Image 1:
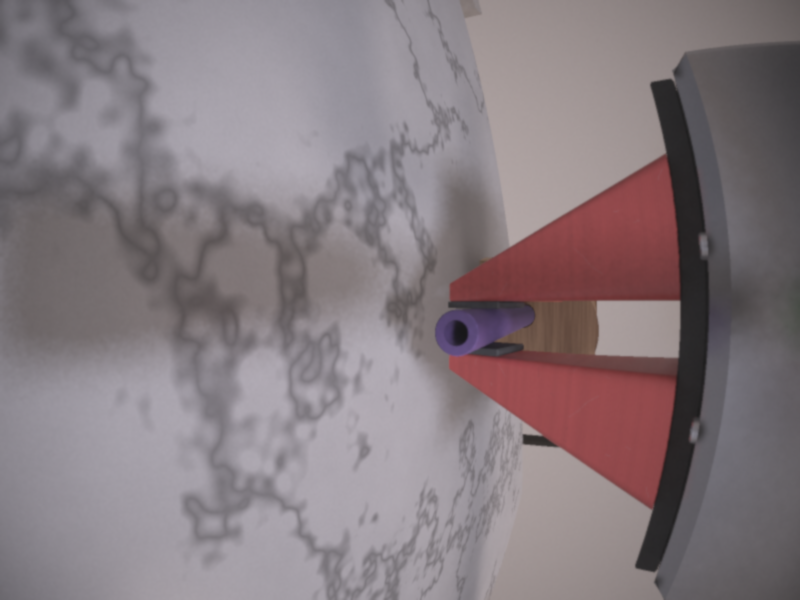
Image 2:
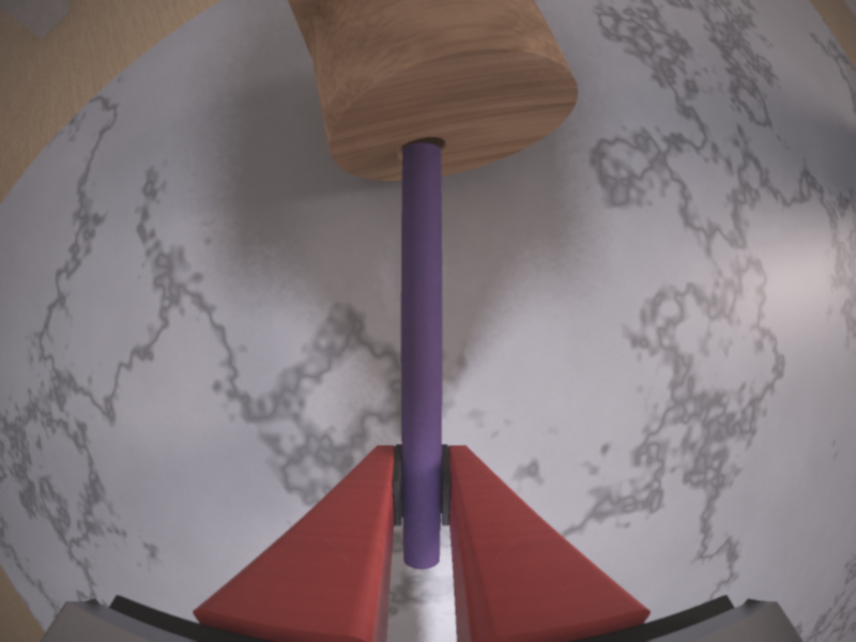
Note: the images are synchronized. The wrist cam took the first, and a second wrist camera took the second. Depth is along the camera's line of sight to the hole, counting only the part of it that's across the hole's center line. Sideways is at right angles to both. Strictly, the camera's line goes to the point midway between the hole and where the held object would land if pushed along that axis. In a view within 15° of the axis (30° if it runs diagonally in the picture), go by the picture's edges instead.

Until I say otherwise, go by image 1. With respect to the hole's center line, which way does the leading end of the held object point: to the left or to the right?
right
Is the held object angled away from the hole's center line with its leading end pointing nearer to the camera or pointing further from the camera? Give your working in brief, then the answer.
Leading end at [524, 315]
50 mm back along its center line: [507, 319]
If it were straight, that would be at [507, 350]
The difference has a component of 25.8 px nearer to the camera
At about 2.4 px/mm, that's 25.8 / 2.4 = 10.8 mm
Its tail end leans asin(10.8 / 50) = 12° that way, so its leading end points further from the camera
=> further
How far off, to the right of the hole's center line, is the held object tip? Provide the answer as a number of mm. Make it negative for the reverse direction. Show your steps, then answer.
Leading end at [524, 315], hole at [522, 315]
Gap along the axis ≈ 1.4 mm
Pushed straight in, it lands at [525, 314]
Its miss has a component of 2.7 px to the right
Scale that way ≈ 1.89 px/mm
Offset = 2.7 / 1.89 = 1.4 mm
=> 1.4
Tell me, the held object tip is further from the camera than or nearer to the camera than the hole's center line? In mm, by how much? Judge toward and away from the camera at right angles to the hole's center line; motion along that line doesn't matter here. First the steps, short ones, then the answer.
Image 1: leading end at [524, 315], hole at [522, 315]
Image 2: leading end at [421, 151], hole at [421, 149]
Let g be the gap along the axis, d the offset away from image 1's camera, and s the offset to the right in image 1
s ≈ 1.4 mm
In image 1 it looks -0.5 mm out along the axis: 0.31 g + 0.95 d - 0.01 s = -0.5
In image 2 it looks 0.5 mm out along the axis: 0.91 g + 0.23 d - 0.34 s = 0.5
Solving: g = 1.3 mm, d = -0.9 mm
=> 0.9 mm nearer
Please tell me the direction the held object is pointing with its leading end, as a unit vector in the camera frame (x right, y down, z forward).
[0.47, 0.00, 0.88]
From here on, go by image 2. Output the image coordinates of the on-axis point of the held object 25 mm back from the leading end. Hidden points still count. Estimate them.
[421, 239]
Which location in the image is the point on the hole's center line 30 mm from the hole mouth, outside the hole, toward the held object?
[448, 251]
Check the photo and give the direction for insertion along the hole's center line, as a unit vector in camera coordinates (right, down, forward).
[-0.24, -0.97, 0.00]
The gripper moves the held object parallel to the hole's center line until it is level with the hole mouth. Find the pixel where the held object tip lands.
[420, 146]
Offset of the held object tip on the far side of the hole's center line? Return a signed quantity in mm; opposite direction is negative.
-1.7
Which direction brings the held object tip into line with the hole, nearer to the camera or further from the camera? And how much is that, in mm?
1.7 mm further
